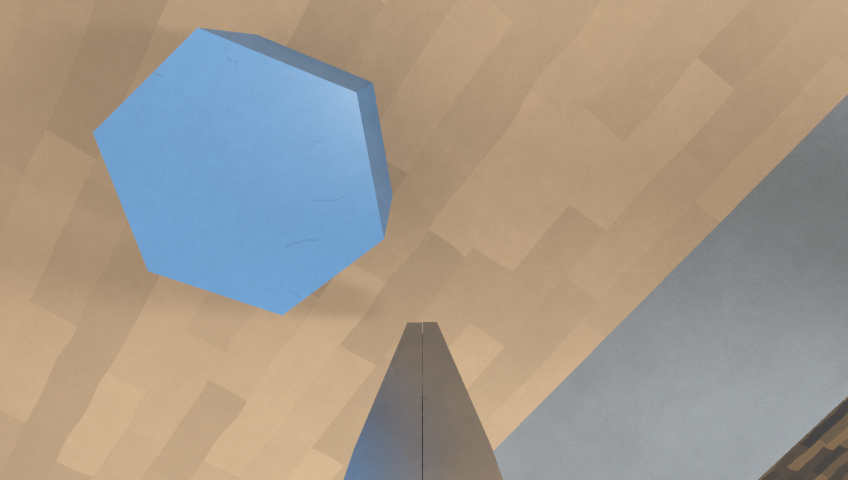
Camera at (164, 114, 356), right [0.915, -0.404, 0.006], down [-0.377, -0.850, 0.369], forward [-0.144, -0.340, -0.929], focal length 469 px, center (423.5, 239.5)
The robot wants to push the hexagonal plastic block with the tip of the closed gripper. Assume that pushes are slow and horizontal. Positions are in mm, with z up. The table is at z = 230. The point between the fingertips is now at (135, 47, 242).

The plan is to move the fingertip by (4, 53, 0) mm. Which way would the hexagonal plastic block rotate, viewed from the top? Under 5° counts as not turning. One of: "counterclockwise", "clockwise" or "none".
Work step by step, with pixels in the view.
The push goes from (422, 334) to (350, 157).
In the view, it goes mostly up.
The center of mass is at (269, 169). Projected to the push's height, it's at (274, 165).
The push's line passes right of the center of mass.
Pushing up, right of the center of mass, turns it counterclockwise.
Answer: counterclockwise
